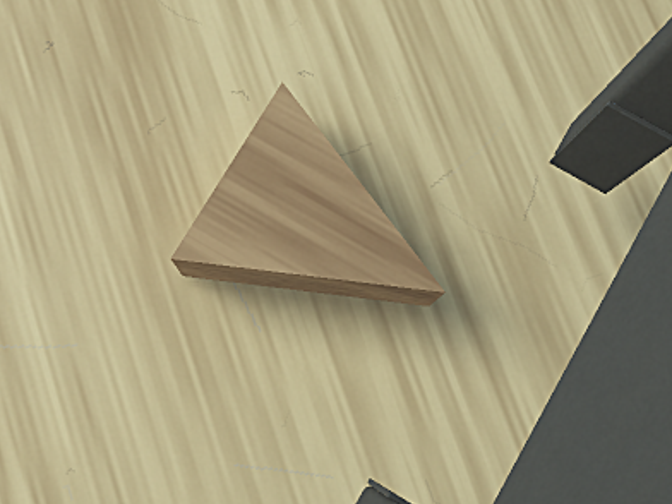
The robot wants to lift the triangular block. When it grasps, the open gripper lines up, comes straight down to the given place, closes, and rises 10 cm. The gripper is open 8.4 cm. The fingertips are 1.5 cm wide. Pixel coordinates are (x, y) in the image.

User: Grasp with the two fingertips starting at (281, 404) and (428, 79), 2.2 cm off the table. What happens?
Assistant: A finger catches its edge, and pushes it aside.
